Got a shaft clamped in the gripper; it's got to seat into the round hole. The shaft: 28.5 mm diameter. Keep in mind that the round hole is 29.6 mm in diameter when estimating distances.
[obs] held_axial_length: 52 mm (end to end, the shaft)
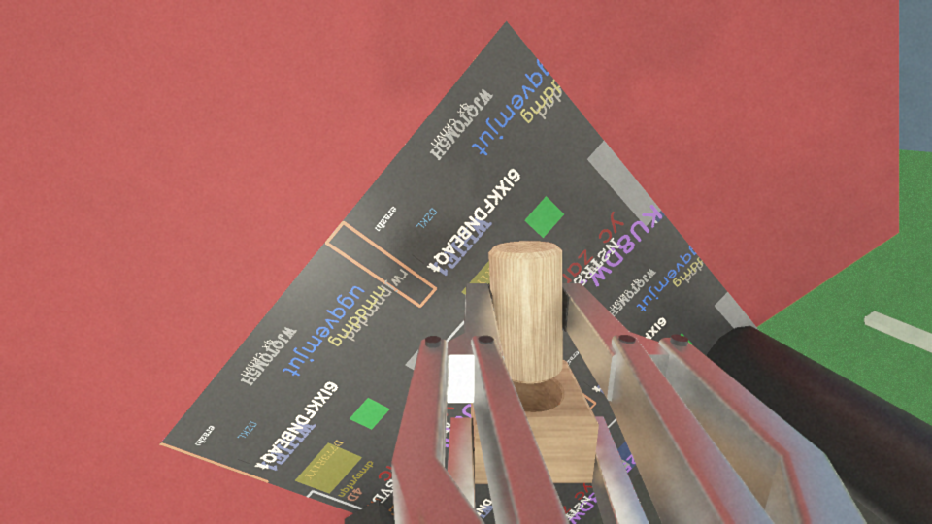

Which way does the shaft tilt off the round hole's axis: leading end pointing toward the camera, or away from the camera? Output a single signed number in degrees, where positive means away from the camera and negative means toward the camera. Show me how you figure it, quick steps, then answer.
If it were straight, the shaft would be seen about 59° from end-on
It's seen about 62° from end-on
Its back end leans 62 - 59 = 3° away from the camera, so its leading end points toward the camera
Answer: -3

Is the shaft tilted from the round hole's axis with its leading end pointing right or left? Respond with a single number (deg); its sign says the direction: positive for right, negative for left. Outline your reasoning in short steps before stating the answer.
Leading end at (527, 368)
50 mm back along its center line: (524, 252)
If it were straight, that would be at (534, 254)
The difference has a component of 9.4 px left
At about 2.59 px/mm, that's 9.4 / 2.59 = 3.6 mm
Its back end leans asin(3.6 / 50) = 4° that way, so its leading end points right
Answer: +4
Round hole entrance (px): (527, 388)
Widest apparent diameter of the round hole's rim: 70 px
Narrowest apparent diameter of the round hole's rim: 40 px
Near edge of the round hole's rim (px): (525, 410)
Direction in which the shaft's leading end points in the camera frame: [0.06, 0.97, 0.22]
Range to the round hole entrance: 18.2 cm
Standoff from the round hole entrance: 10.0 mm
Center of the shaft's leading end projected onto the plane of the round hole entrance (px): (526, 389)
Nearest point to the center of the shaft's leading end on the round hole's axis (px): (528, 367)
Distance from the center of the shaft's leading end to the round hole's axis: 0.5 mm
